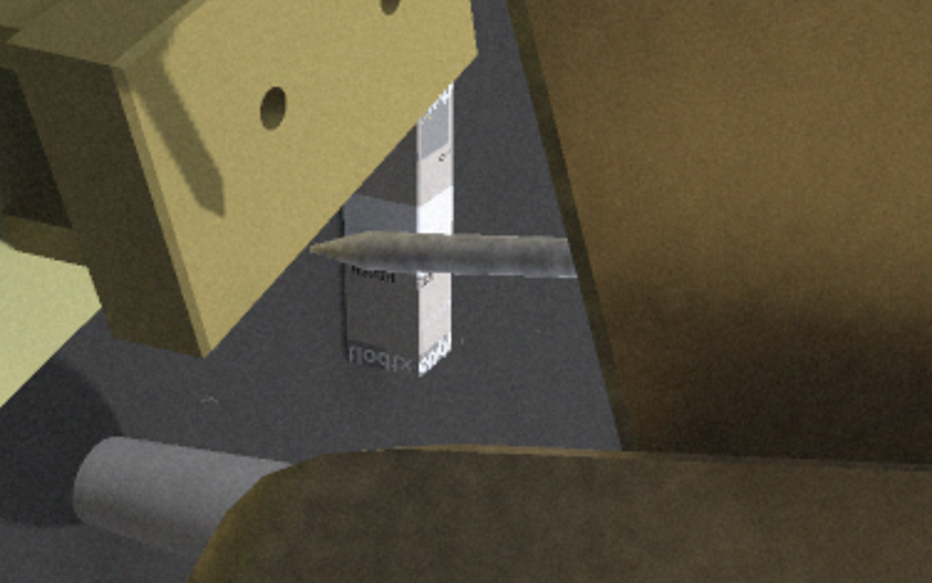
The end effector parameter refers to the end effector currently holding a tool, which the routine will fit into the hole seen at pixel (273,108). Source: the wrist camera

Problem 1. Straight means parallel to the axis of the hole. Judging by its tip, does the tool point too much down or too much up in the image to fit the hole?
down
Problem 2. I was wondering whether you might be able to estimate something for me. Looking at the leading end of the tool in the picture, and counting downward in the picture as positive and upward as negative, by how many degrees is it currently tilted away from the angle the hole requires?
+10.3°
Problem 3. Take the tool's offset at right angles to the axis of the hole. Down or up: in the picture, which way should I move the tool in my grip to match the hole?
up
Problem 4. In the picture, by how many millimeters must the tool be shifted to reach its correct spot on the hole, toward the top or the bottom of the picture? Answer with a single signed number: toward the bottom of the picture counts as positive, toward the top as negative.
-7.9 mm
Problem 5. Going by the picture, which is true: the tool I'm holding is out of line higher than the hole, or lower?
lower
